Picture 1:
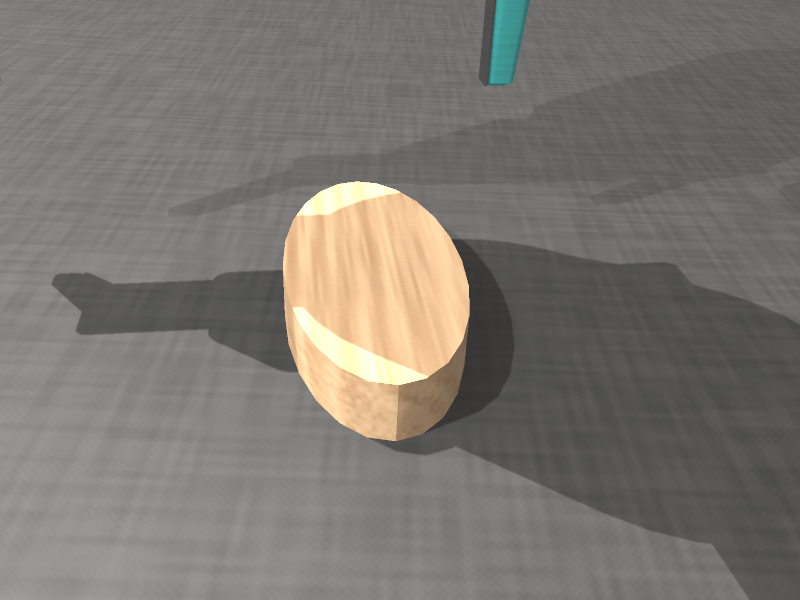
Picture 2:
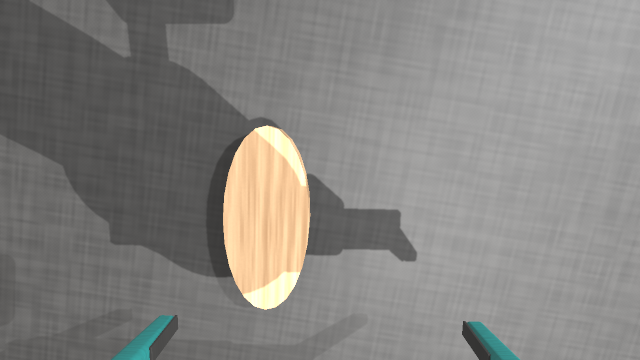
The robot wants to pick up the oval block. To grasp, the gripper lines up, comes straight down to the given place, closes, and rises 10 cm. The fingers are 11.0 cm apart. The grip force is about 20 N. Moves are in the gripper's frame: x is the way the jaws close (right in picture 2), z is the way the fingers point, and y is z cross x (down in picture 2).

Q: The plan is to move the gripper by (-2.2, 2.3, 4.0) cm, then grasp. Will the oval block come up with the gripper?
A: No

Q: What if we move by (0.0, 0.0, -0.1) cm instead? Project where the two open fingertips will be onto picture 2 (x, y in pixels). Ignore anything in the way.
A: (177, 322) and (462, 328)
